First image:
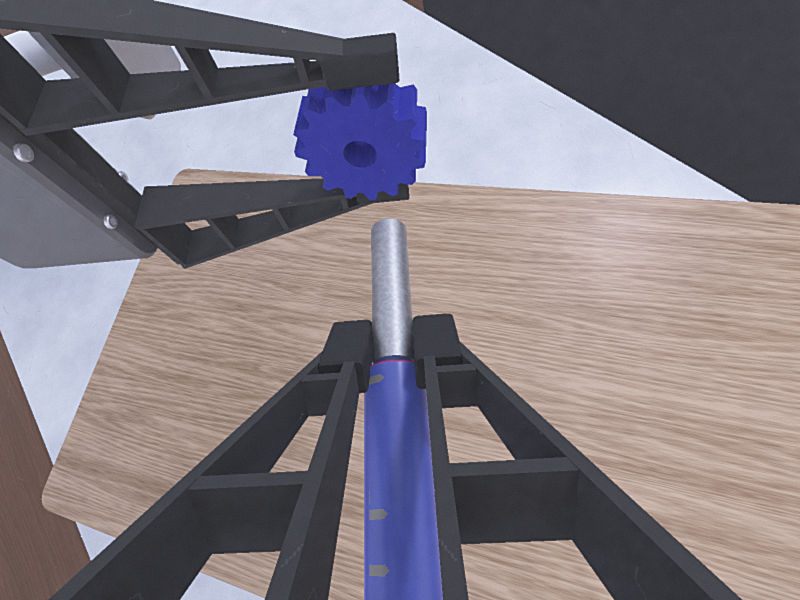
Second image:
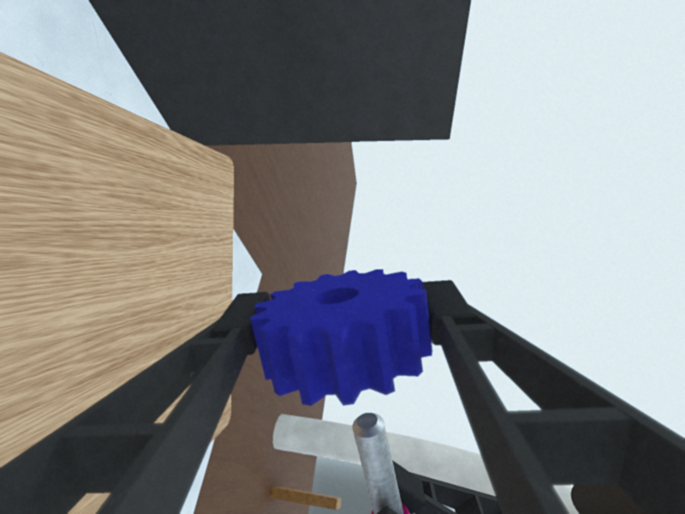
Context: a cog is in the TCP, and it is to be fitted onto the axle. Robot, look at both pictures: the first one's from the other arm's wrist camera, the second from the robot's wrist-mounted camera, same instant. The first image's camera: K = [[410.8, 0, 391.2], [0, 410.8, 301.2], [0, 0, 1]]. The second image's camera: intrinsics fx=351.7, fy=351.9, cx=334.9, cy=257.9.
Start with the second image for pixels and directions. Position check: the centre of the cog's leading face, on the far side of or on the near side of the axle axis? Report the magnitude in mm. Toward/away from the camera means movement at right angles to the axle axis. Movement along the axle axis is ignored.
7.7 mm to the near side

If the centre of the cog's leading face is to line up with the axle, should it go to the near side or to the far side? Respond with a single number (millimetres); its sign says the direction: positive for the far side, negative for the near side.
7.7

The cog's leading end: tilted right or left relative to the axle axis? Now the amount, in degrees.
3 degrees left

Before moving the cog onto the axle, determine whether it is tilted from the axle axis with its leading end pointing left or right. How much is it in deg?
3 degrees left

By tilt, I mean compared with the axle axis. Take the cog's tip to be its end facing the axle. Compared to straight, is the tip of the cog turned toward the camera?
Yes
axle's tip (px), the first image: [388, 226]
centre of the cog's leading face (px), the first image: [360, 154]
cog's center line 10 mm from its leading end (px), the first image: [363, 131]
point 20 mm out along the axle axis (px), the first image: [386, 173]
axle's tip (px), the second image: [367, 420]
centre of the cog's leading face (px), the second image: [347, 352]
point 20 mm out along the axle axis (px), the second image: [353, 363]
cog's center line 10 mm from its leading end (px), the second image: [340, 314]
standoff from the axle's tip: 29.0 mm
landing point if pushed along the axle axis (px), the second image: [368, 442]
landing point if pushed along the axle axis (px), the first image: [359, 228]
